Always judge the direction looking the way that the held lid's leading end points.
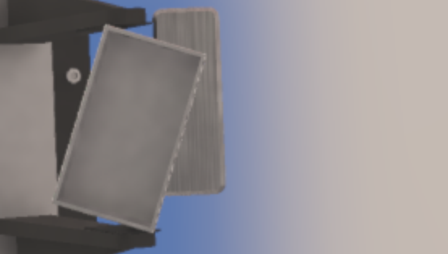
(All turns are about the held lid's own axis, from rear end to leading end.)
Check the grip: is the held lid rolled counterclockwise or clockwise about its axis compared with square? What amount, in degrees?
counterclockwise, 19°
